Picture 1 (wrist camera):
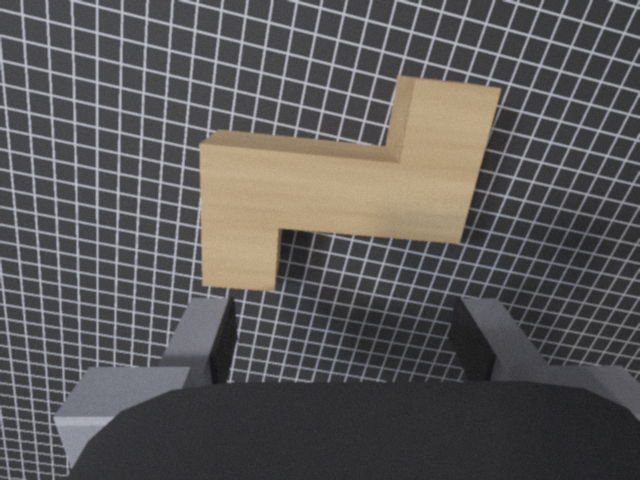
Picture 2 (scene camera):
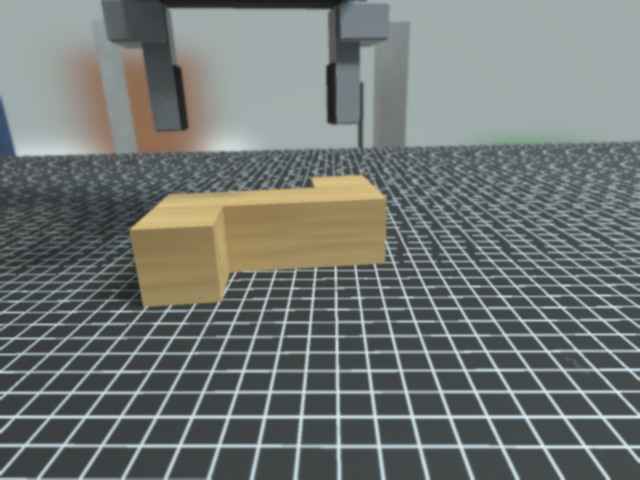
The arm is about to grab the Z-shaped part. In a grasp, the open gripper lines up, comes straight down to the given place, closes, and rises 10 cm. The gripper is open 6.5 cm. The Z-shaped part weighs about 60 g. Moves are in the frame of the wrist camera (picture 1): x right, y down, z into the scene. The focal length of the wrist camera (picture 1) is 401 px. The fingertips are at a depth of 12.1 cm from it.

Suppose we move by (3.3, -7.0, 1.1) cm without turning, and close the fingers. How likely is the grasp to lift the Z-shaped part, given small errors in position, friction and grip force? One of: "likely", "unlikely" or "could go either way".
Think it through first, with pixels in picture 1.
Open fingertips: (343, 98) and (538, 100)
Their height above the table: 1.5 cm
Way in: clear.
The fingers overlap it by 1.2 cm from their tips.
Width at the pads: 2.6 cm
Once gripped, the pads press on it head-on.
Weight: about 60 g
Center of mass: (335, 184), 4.6 cm horizontally from the middle of where it's gripped
The pads can hold that.
Answer: likely
